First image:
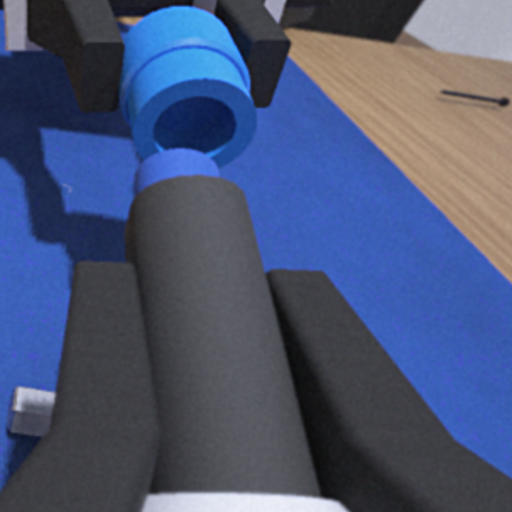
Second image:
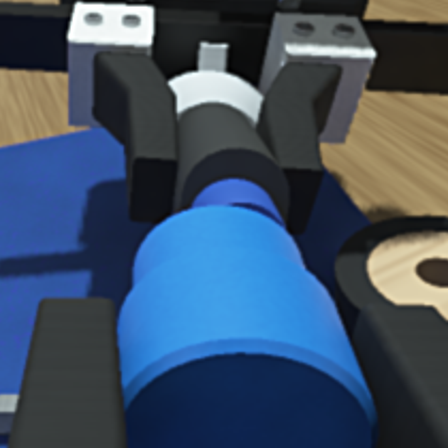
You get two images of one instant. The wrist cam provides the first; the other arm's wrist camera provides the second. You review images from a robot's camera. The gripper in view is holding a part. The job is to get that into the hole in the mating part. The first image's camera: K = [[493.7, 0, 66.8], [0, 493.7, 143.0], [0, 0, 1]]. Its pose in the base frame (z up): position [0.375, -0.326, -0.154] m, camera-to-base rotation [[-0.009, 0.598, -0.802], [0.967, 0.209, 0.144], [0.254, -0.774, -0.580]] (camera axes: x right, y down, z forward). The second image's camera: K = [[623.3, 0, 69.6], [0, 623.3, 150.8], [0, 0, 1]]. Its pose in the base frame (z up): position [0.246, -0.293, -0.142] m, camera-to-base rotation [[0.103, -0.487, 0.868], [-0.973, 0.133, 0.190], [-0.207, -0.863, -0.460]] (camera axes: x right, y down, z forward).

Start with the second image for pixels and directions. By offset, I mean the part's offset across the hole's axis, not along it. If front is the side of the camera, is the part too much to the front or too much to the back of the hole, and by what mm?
Too much to the back, 2.5 mm.
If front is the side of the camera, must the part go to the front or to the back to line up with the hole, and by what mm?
To the front, 2.5 mm.
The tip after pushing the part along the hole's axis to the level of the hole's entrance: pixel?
[250, 287]
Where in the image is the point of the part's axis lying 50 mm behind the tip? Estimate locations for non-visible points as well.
[205, 144]
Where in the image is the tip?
[240, 243]
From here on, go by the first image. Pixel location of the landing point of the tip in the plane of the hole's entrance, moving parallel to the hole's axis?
[166, 136]
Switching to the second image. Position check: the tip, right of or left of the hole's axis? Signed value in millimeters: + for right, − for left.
3.8
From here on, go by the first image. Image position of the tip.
[175, 174]
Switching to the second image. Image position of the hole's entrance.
[216, 276]
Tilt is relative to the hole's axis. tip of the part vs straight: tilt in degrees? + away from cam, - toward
-10°
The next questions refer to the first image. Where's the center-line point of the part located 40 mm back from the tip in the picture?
[219, 488]
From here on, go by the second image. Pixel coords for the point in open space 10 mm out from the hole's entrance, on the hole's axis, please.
[209, 230]
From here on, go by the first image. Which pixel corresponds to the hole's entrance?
[194, 130]
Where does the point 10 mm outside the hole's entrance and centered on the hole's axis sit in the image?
[206, 170]
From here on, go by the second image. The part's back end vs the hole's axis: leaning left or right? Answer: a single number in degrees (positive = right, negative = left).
-3
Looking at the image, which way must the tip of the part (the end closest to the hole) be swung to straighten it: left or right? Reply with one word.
left
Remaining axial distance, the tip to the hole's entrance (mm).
9.5 mm
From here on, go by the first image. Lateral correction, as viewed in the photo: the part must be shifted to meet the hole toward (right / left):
Right
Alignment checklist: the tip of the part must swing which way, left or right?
left
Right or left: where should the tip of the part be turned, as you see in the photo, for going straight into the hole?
left
